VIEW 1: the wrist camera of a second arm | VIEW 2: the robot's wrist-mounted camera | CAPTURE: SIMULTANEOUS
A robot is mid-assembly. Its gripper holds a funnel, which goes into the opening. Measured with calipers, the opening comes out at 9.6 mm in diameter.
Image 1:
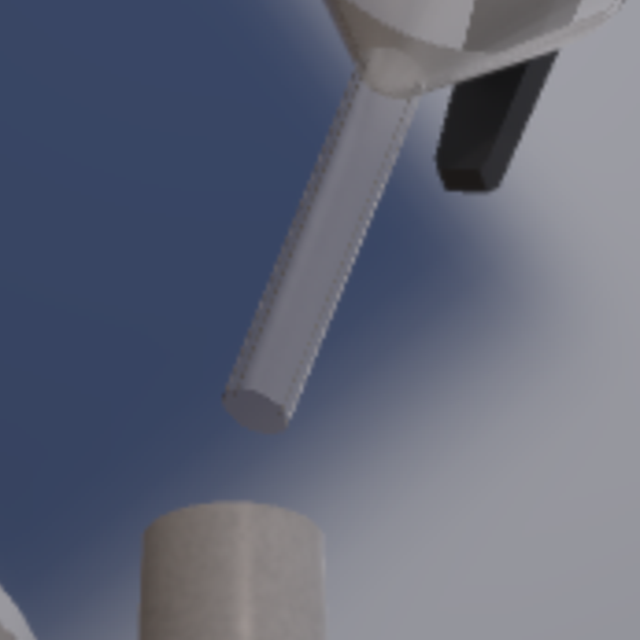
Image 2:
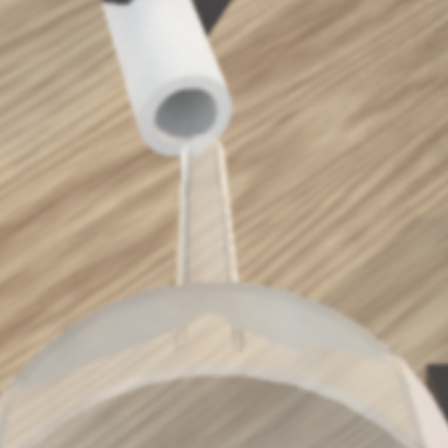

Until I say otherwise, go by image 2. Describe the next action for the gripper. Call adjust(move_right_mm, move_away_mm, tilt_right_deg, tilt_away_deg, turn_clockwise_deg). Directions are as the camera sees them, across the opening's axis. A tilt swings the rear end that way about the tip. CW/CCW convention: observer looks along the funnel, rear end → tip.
adjust(-0.4, 1.8, 8, 20, 0)
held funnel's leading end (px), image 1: [254, 411]
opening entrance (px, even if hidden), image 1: [233, 540]
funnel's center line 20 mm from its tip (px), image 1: [330, 223]
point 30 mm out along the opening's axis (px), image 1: [233, 199]
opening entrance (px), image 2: [185, 115]
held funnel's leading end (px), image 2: [203, 154]
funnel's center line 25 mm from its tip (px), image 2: [206, 259]
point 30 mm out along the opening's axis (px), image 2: [246, 288]
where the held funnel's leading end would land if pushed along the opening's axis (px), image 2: [185, 105]
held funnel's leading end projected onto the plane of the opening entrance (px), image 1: [255, 536]
